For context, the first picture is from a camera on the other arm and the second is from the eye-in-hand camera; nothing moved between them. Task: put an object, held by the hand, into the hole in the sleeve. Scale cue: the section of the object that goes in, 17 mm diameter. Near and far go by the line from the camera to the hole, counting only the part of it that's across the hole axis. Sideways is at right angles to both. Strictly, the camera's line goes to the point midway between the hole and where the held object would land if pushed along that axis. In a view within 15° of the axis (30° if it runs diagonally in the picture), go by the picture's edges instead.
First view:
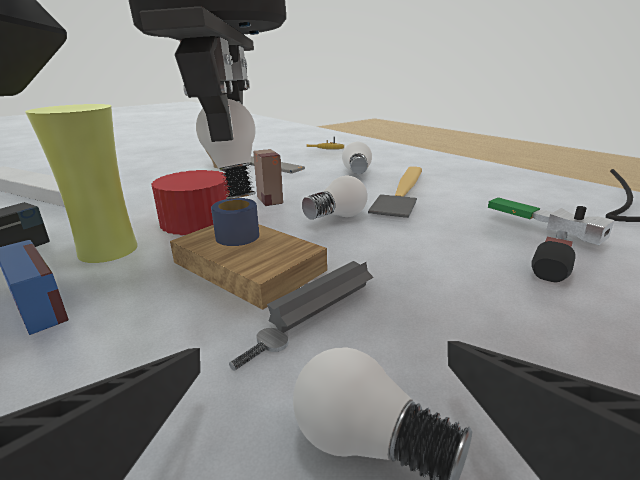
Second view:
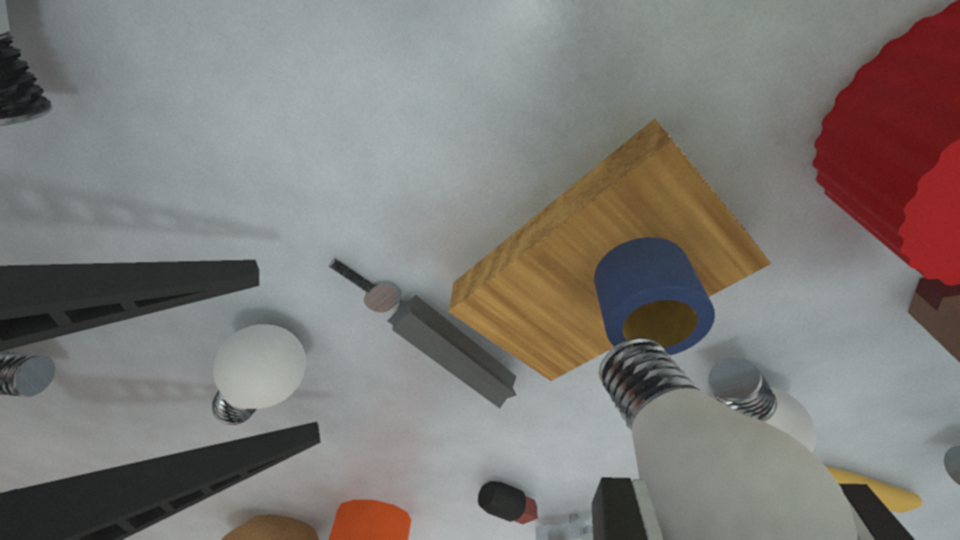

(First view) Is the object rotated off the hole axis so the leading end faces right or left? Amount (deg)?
Right, 6.6 degrees
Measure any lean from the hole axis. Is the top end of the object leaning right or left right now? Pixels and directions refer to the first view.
Left
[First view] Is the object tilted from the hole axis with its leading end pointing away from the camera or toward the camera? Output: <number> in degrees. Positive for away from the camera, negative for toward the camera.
-15.7
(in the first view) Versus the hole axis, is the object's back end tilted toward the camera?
No
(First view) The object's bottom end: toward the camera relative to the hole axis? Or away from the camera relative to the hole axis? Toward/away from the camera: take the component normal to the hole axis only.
Toward
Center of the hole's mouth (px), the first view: (233, 205)
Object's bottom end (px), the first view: (241, 196)
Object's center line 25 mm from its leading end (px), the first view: (230, 150)
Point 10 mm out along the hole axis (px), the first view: (232, 188)
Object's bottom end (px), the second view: (629, 363)
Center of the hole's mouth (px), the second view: (659, 325)
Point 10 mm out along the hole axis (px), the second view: (671, 358)
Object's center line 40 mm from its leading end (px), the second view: (752, 532)
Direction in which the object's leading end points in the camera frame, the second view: [-0.18, -0.50, 0.85]
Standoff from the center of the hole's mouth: 7.2 mm
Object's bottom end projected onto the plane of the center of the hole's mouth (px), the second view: (623, 340)
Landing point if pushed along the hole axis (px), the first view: (242, 209)
